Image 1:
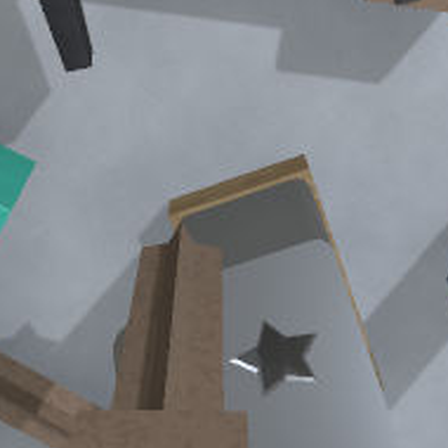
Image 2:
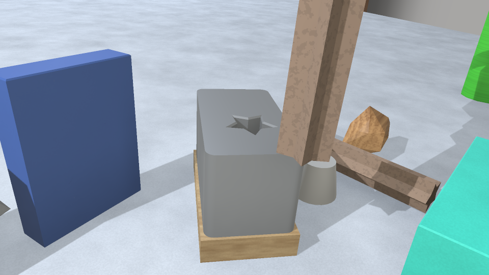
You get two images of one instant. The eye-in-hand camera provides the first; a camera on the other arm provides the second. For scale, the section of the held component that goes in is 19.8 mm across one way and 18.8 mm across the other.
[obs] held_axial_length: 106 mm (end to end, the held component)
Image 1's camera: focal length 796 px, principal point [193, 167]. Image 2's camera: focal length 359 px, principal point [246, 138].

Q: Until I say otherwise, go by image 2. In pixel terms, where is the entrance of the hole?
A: [250, 123]
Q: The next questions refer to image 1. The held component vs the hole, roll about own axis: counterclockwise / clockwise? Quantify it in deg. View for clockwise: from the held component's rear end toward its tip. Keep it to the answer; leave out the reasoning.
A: Clockwise, 20 degrees
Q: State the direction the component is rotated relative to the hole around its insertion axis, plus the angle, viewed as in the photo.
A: clockwise, 20°
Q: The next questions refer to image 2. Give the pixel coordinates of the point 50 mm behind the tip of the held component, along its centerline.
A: [328, 16]
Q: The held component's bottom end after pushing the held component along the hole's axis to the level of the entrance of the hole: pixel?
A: [301, 164]
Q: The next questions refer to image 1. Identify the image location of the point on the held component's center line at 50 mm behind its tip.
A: [171, 384]
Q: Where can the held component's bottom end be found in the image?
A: [181, 259]
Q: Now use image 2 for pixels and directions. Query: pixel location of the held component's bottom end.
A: [302, 153]
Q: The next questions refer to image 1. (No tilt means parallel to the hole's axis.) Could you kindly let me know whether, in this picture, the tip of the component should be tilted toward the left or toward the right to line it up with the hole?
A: The tip should be tilted toward the left.
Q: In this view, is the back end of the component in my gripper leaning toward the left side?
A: Yes
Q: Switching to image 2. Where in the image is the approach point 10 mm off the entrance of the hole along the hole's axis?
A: [252, 103]
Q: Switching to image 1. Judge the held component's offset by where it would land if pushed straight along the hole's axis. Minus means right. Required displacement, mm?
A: -23 mm
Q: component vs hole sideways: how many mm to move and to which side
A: 23 mm, right
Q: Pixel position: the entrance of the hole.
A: [278, 358]
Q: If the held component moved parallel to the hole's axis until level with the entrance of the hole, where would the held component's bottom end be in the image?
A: [182, 250]
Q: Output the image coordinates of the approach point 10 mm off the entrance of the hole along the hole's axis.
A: [281, 381]
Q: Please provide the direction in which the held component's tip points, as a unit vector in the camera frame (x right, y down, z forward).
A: [0.03, -0.36, 0.93]
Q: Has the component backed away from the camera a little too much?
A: No
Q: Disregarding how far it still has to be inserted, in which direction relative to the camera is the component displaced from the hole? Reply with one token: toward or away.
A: toward
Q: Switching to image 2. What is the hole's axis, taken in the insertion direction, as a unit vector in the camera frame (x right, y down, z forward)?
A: [-0.07, 0.90, 0.44]
